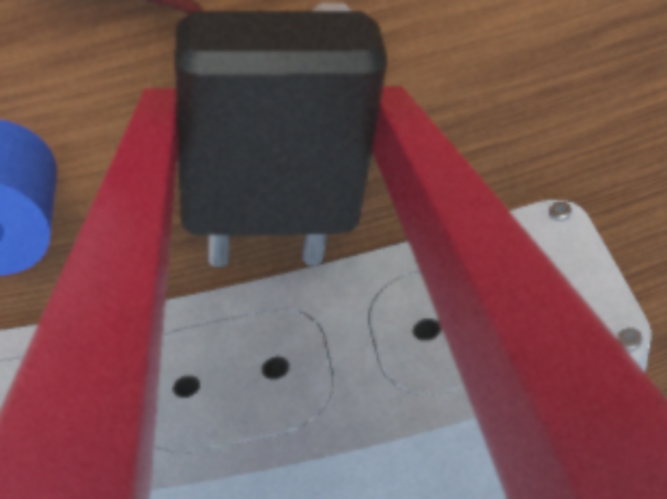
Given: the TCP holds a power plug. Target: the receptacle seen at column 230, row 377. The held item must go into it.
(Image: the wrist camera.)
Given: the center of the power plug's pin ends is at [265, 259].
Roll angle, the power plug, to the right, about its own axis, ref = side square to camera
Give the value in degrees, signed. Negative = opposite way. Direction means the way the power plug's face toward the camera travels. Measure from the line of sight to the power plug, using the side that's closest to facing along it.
5.9
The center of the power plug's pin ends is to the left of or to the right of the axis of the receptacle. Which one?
Right
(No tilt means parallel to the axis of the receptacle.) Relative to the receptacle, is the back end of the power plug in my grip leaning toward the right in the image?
Yes
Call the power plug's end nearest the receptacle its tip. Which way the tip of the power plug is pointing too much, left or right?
It points too much to the left.
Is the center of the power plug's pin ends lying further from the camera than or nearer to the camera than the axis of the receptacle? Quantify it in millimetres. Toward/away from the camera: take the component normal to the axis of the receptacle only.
11.0 mm further
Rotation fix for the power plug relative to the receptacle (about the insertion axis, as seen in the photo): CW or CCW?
CCW
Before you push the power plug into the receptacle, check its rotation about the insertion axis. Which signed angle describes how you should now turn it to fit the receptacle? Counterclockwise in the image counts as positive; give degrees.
+4.6°
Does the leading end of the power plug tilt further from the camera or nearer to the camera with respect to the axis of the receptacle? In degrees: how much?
9.9° further
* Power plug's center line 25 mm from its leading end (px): [271, 177]
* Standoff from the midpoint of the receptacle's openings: 19.0 mm
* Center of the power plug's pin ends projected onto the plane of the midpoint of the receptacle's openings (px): [284, 315]
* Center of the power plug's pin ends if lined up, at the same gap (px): [206, 323]
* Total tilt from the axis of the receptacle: 16.1°
